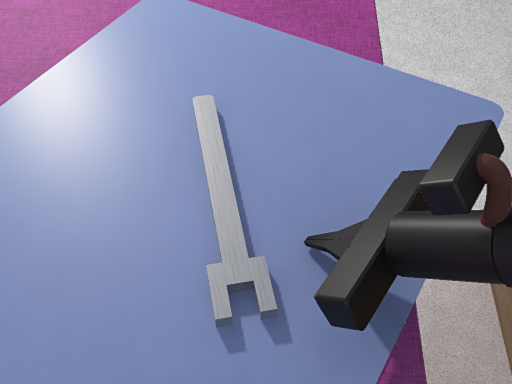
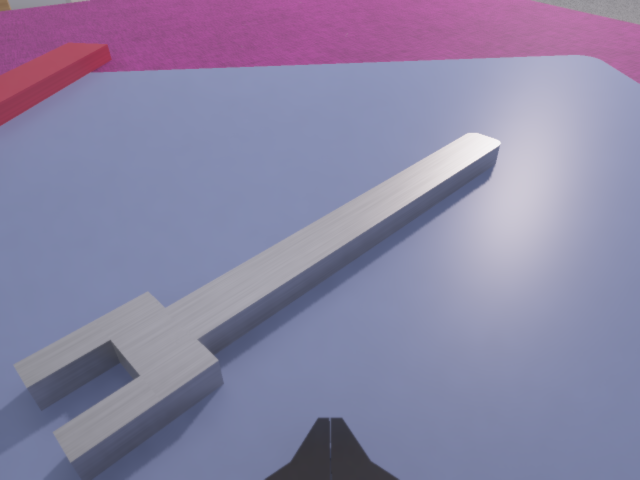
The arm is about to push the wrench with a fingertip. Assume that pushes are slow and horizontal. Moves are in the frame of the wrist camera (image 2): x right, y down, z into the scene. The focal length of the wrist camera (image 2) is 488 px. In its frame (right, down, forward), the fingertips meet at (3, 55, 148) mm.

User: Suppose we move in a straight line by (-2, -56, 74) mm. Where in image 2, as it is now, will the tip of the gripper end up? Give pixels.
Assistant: (322, 237)

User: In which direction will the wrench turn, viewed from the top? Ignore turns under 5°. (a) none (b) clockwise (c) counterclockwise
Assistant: a
